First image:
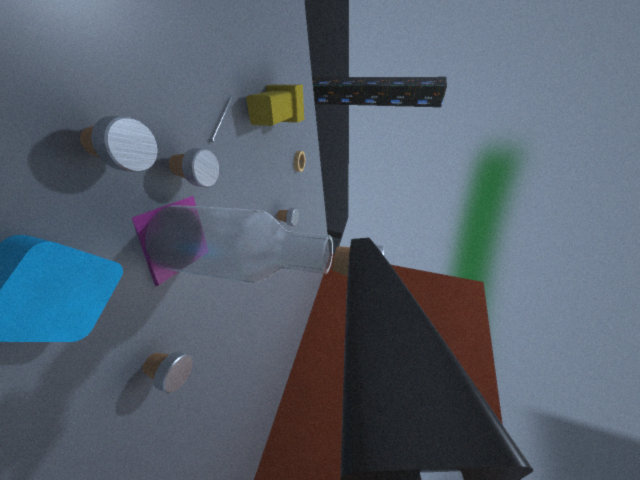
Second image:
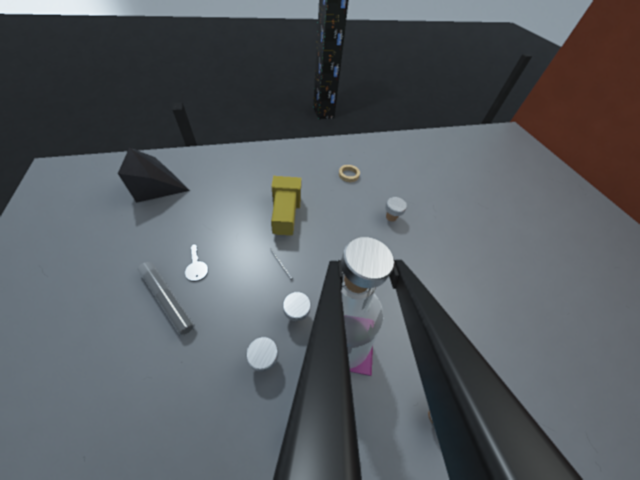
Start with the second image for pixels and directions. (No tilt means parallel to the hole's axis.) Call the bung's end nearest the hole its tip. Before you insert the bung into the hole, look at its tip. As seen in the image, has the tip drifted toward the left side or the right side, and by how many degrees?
The left side, 9 degrees

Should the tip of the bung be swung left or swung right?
It should be swung right.

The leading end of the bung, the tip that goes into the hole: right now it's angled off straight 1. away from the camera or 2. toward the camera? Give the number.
2

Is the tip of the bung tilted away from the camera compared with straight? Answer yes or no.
no

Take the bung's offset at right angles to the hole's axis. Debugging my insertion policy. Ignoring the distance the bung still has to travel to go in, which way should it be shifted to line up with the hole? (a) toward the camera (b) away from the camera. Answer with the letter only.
b

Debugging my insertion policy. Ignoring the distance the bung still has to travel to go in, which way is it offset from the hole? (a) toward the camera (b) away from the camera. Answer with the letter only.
a

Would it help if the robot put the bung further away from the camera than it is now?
Yes
